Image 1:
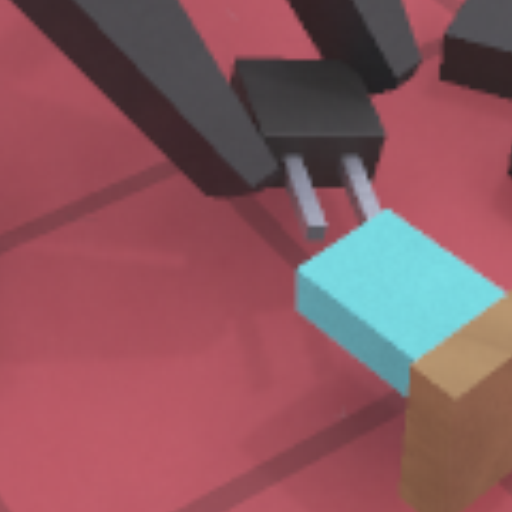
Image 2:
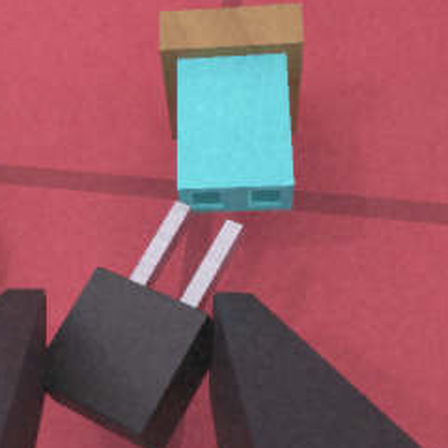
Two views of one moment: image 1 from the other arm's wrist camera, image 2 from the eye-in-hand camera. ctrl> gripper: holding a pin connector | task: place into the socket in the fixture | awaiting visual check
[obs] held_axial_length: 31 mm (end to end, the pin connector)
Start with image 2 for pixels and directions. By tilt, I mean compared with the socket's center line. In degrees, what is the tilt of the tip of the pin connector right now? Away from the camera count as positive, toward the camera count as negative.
-2°

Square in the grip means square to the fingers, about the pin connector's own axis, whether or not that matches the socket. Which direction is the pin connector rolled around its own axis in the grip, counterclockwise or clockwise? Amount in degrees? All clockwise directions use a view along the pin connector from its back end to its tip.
20° counterclockwise

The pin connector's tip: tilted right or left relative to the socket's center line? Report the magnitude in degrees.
29° right

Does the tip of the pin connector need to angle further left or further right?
Further left

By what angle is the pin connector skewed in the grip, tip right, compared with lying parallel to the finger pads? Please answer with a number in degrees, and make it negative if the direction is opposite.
29

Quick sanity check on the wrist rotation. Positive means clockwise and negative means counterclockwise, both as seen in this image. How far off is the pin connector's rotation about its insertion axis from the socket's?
-12°

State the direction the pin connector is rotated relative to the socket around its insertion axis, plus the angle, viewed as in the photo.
counterclockwise, 12°

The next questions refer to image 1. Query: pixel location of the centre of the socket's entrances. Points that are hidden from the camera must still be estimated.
(341, 259)

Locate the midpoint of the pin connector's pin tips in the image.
(346, 232)

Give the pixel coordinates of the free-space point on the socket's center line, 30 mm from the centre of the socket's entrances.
(185, 141)

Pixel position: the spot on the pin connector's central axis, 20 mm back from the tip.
(307, 133)

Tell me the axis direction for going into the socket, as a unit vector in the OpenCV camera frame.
[0.67, 0.55, -0.50]

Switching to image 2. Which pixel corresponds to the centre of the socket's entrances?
(235, 199)

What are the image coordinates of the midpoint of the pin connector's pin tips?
(210, 217)

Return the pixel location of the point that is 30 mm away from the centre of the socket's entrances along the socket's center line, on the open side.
(242, 418)

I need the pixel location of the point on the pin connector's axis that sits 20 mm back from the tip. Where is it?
(137, 342)

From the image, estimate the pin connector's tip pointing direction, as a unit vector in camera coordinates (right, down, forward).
[0.51, -0.81, 0.29]

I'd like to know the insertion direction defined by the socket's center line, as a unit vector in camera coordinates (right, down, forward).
[0.04, -0.90, 0.43]

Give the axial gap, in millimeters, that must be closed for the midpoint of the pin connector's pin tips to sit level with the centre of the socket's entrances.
2.7 mm

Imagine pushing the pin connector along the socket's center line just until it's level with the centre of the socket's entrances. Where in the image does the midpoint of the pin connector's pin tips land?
(210, 199)

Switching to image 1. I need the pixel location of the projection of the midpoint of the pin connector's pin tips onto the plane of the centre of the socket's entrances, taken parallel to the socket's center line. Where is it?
(361, 243)
